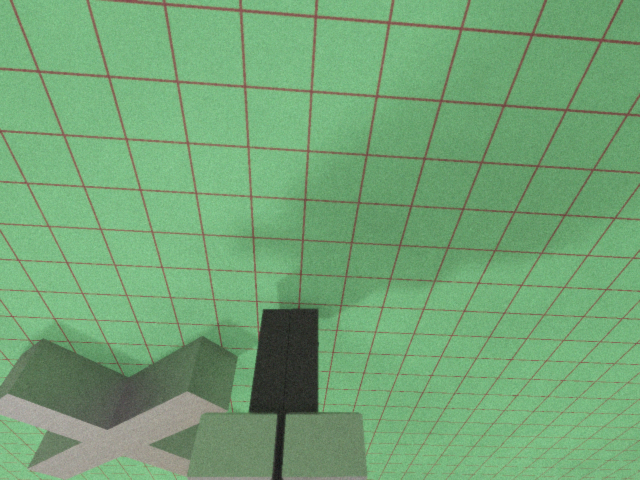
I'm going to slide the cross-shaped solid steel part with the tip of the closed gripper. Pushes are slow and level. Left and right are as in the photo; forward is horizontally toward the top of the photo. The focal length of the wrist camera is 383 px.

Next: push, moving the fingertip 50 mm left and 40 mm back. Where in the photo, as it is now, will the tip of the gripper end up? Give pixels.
[173, 385]

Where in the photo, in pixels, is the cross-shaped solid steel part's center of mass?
[125, 416]

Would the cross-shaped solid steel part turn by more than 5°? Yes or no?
No

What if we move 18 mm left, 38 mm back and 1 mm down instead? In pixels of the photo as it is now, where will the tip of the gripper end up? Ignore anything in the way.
[251, 380]

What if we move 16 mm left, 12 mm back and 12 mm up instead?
[243, 376]
